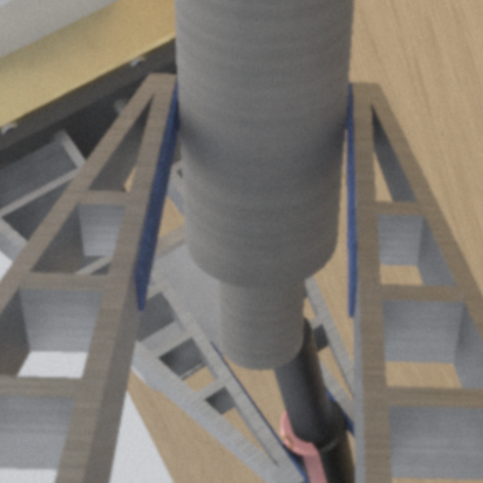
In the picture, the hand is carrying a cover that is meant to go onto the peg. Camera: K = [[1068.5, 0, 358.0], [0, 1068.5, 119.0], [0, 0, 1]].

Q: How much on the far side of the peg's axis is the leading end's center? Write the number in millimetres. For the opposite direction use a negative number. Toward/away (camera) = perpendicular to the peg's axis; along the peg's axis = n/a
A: -0.6
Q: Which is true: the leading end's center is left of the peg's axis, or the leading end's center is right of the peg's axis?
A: left
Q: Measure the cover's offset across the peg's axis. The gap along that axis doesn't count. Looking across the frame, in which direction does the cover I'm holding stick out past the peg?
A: To the left.
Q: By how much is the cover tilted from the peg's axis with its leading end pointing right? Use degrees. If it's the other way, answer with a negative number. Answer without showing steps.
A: -12
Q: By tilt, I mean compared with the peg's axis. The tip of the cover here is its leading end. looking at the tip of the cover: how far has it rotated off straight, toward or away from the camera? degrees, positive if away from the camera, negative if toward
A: -10°
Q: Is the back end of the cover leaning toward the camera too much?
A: No
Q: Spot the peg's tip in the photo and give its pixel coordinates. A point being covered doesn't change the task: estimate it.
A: (287,333)
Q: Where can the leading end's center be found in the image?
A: (260,338)
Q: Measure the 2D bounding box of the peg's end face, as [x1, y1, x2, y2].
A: [263, 311, 312, 355]
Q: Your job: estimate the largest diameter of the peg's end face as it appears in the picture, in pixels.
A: 49 px
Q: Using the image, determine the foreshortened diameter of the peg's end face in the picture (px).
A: 42 px
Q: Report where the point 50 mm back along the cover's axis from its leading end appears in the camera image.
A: (264,69)
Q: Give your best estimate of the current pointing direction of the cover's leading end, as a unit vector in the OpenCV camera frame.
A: [-0.06, 0.80, 0.60]
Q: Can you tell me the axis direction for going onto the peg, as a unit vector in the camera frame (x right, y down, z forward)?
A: [0.09, 0.65, 0.75]
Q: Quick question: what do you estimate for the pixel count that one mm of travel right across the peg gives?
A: 6.5
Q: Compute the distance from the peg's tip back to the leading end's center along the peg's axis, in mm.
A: 1.7 mm
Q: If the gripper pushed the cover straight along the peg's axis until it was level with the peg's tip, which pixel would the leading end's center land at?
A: (262,344)
